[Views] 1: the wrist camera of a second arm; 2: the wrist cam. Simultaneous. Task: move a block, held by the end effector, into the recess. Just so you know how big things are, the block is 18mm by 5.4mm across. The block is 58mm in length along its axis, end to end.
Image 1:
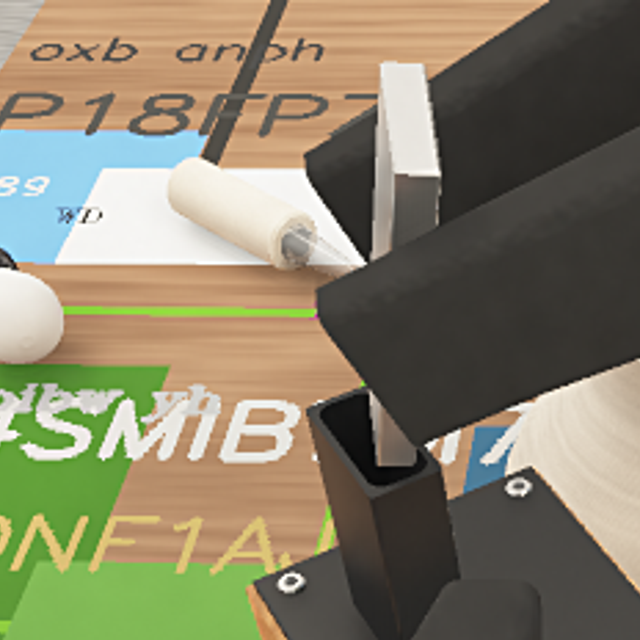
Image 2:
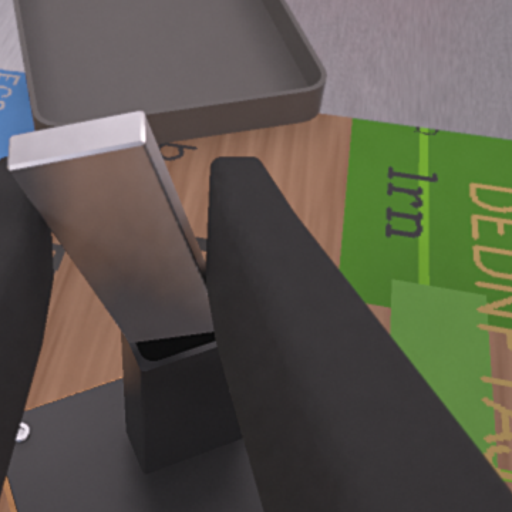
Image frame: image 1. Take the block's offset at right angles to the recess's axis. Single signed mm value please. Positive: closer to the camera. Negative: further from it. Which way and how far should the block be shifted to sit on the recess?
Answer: -3
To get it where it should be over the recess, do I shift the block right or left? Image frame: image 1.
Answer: left
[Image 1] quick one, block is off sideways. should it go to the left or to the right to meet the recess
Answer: to the left
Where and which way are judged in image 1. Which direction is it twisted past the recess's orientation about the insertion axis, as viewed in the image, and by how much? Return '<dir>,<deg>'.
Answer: clockwise,21
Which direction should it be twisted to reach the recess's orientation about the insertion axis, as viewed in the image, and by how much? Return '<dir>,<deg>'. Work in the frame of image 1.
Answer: counterclockwise,21
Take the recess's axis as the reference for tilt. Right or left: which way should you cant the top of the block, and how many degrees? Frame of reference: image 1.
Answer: Left, 9 degrees
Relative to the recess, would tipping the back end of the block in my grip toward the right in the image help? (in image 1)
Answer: No
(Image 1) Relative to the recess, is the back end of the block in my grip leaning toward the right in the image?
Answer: Yes
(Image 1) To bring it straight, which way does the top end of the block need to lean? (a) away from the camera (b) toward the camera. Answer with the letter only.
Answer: a
